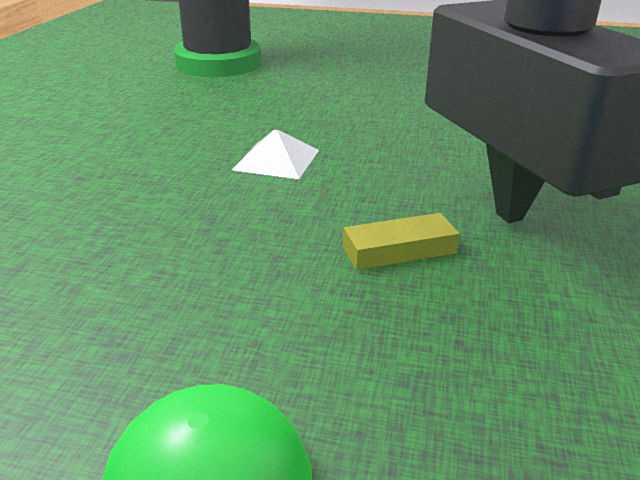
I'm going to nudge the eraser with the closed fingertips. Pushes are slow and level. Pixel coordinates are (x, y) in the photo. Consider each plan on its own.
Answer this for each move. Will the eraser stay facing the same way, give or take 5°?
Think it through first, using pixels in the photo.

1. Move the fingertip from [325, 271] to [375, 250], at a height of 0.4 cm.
Center of mass: [400, 240]
Looking along the push, its line passes 0.3 cm left of the center of mass.
That leaves almost no lever to turn it.
Answer: Yes

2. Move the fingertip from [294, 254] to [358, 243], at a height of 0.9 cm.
Center of mass: [400, 240]
The line of the push goes through the center of mass.
That leaves almost no lever to turn it.
Answer: Yes
